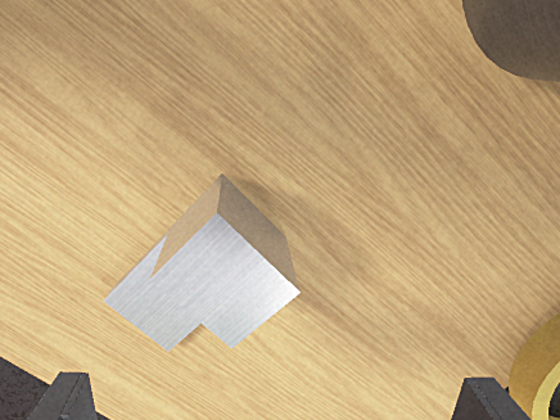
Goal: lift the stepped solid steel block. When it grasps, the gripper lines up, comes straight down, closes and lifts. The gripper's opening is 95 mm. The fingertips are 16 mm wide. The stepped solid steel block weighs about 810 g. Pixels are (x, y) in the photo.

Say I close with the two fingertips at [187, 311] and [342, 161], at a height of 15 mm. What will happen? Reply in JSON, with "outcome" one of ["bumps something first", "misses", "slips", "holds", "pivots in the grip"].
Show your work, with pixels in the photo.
Way in: clear.
The fingers overlap it by 42 mm from their tips.
Width at the pads: 35 mm
Once gripped, the pads press on it head-on.
Weight: about 810 g
Center of mass: [214, 264], 13 mm horizontally from the middle of where it's gripped
The pads can hold that.
Answer: {"outcome": "holds"}
